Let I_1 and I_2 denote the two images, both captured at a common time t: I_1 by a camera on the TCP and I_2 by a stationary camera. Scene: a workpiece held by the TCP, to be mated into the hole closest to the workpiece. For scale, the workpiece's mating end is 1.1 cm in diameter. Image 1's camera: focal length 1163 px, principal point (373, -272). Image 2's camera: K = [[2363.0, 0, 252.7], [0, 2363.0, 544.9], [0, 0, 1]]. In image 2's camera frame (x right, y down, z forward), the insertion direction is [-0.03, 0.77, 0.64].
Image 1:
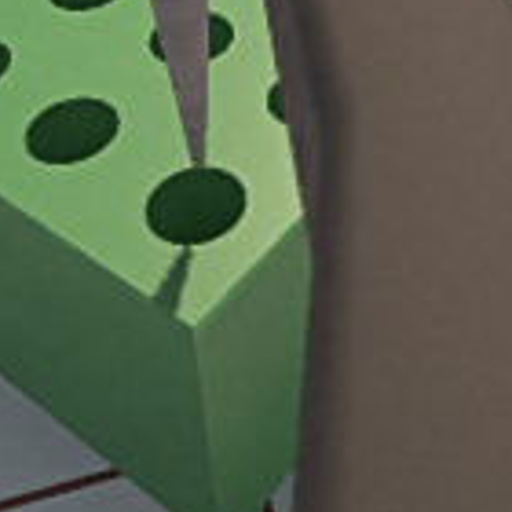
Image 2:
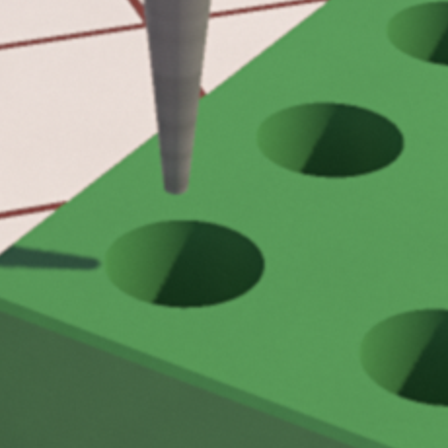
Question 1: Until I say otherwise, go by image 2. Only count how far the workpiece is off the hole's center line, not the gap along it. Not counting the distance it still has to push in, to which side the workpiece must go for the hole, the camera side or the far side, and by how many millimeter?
To the far side, 1.5 mm.

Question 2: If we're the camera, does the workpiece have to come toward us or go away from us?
away from us
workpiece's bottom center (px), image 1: (199, 162)
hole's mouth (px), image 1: (196, 204)
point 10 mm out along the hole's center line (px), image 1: (189, 152)
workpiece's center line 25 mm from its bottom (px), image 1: (182, 20)
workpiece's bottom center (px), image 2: (175, 188)
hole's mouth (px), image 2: (184, 262)
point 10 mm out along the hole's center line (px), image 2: (185, 169)
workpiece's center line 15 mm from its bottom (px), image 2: (176, 37)
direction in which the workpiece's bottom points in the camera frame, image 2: [-0.03, 0.76, 0.64]
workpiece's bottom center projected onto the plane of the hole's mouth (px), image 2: (175, 271)
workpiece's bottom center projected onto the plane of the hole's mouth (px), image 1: (205, 209)

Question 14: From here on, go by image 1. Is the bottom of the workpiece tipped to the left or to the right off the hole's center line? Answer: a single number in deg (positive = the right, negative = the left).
0
